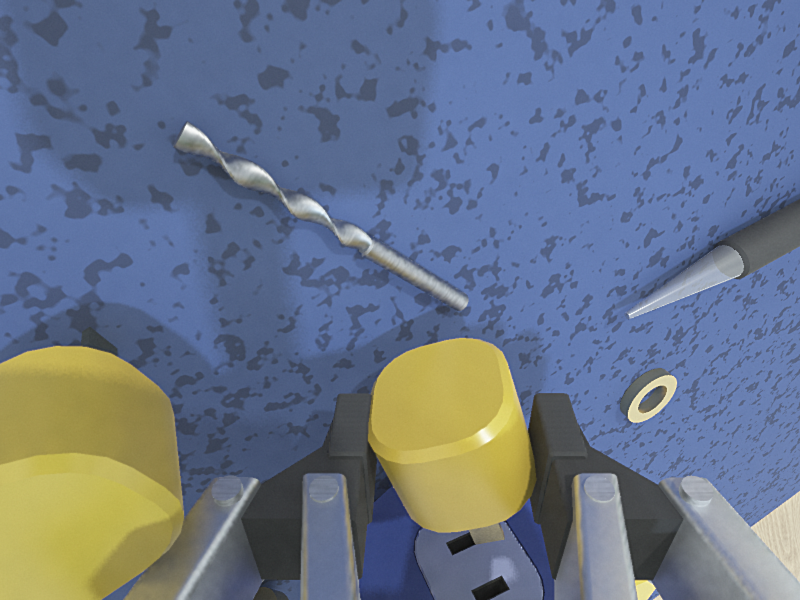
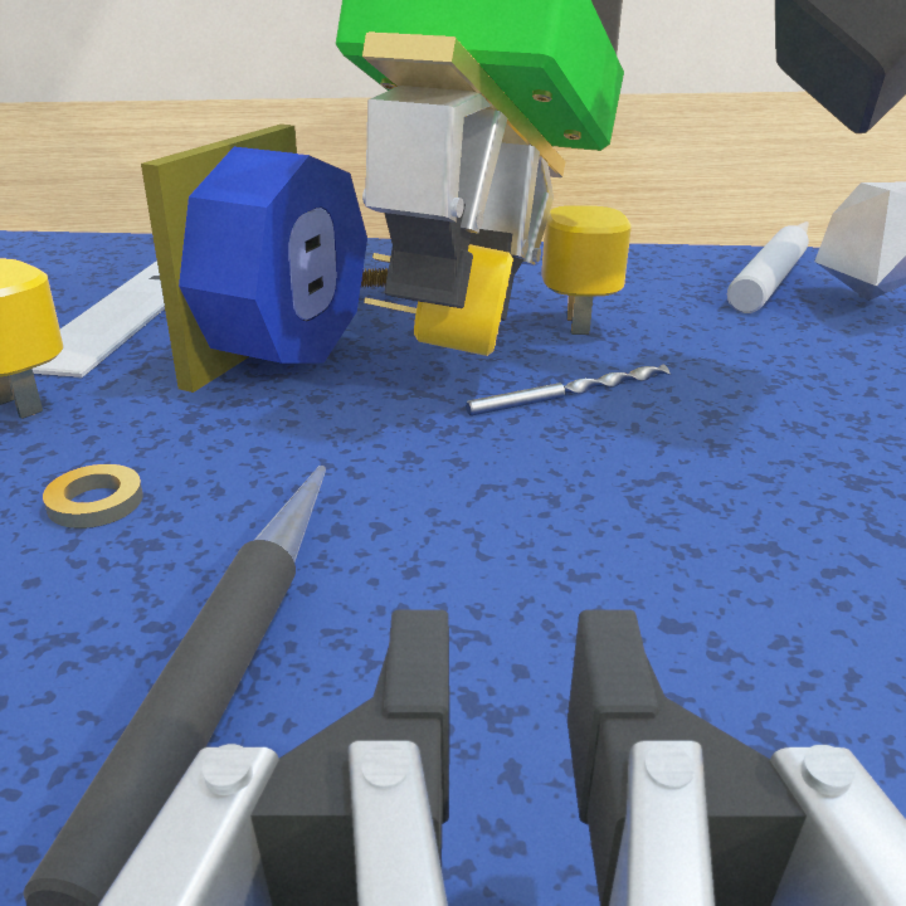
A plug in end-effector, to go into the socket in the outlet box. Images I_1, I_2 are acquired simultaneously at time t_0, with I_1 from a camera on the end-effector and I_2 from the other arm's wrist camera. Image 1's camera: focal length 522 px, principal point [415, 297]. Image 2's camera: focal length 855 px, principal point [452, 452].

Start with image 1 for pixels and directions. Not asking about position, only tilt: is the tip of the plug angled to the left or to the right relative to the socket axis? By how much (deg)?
Right, 18°

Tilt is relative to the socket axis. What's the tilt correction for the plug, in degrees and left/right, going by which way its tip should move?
18° left

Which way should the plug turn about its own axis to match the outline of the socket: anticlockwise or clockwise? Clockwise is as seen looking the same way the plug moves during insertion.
Anticlockwise

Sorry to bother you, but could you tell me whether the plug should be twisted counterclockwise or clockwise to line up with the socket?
Counterclockwise

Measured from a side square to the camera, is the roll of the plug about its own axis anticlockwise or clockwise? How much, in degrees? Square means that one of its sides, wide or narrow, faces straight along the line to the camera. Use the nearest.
Clockwise, 14°

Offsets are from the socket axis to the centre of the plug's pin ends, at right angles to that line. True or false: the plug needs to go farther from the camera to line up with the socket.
False

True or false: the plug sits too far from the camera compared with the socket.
True

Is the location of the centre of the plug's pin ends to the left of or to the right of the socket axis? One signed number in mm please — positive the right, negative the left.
0.9

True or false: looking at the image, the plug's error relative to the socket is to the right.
True
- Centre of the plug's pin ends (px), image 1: [487, 512]
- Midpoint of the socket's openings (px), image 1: [476, 565]
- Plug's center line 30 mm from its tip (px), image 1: [449, 422]
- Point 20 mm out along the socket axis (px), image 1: [482, 516]
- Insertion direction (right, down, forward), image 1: [0.00, 0.82, 0.57]
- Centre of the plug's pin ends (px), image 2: [369, 278]
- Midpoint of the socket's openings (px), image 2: [314, 264]
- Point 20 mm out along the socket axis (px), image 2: [374, 274]
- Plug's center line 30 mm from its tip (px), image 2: [471, 299]
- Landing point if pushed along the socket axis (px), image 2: [311, 269]
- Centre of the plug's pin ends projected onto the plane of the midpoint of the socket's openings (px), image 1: [481, 559]
